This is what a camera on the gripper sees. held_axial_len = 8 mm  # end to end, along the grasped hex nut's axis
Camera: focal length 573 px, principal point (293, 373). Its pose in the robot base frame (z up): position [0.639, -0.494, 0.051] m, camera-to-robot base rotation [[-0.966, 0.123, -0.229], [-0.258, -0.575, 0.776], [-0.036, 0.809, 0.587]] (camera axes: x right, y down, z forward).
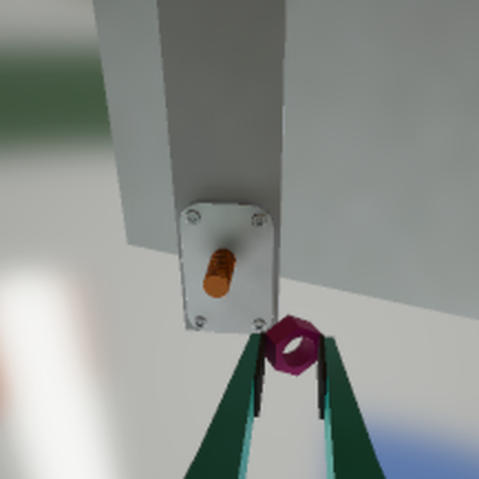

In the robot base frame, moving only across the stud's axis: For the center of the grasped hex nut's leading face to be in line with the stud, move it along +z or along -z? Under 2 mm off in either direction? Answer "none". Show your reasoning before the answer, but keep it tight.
Move right ≈ -26.9 mm, along [-0.95, -0.27, 0.15]
Move farther from the camera ≈ 3.0 mm, along [0.15, 0.04, 0.99]
z: -26.9 × 0.15 + 3.0 × 0.99 = -1.1 mm
Answer: none

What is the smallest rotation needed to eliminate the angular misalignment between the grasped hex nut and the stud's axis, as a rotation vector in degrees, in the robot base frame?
[0, 0, 27]

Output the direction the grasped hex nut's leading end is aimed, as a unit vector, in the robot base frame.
[0.19, 0.98, 0.00]

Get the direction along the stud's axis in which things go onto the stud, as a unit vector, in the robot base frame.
[-0.28, 0.96, 0.00]

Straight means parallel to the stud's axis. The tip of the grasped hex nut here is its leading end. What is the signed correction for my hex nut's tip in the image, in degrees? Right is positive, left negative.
27°

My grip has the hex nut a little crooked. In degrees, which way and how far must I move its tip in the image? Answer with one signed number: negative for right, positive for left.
-27°

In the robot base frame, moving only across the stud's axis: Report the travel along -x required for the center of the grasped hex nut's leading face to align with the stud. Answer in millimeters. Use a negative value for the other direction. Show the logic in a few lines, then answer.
Move right ≈ -26.9 mm, along [-0.95, -0.27, 0.15]
Move farther from the camera ≈ 3.0 mm, along [0.15, 0.04, 0.99]
x: -26.9 × -0.95 + 3.0 × 0.15 = 26.0 mm
Answer: -26.0
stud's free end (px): (215, 286)
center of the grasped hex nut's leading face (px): (287, 338)
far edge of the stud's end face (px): (214, 298)
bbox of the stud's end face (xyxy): [202, 274, 229, 298]
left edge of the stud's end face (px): (202, 284)
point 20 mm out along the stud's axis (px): (208, 314)
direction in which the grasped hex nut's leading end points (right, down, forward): [-0.44, -0.54, 0.72]
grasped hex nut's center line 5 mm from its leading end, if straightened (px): (286, 347)
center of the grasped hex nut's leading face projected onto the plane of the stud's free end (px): (289, 292)
